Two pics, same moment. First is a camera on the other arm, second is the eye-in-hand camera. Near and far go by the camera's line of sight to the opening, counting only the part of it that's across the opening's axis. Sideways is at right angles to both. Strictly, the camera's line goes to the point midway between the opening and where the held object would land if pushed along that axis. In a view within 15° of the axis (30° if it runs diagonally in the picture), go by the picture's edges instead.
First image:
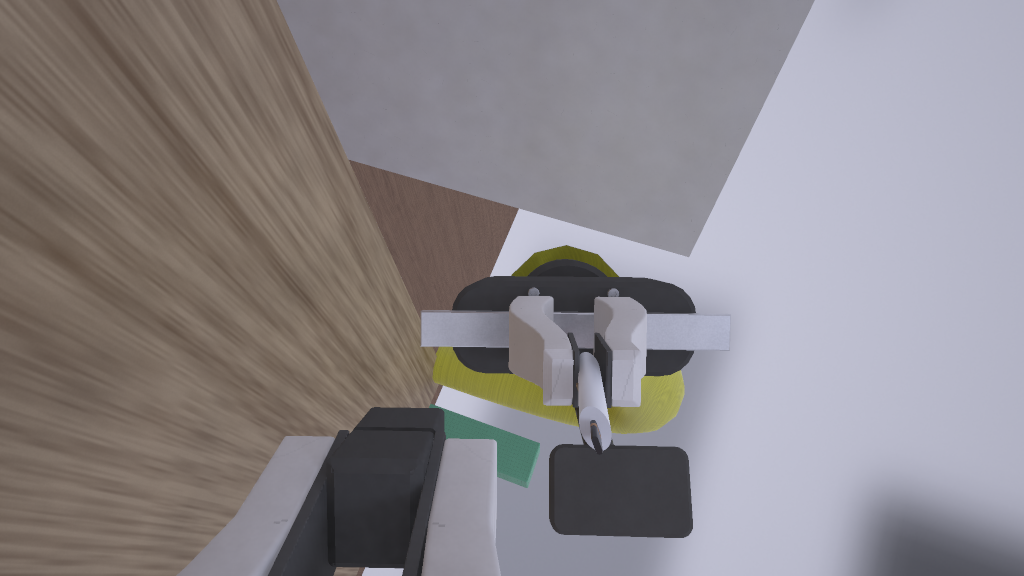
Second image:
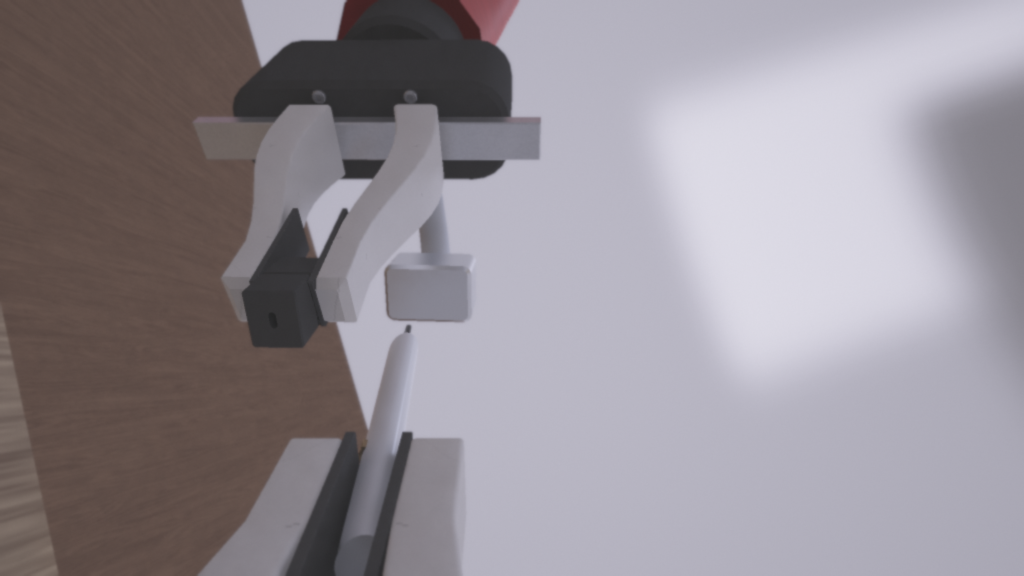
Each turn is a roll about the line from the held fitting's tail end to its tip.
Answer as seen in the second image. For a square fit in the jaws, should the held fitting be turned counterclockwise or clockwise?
Counterclockwise
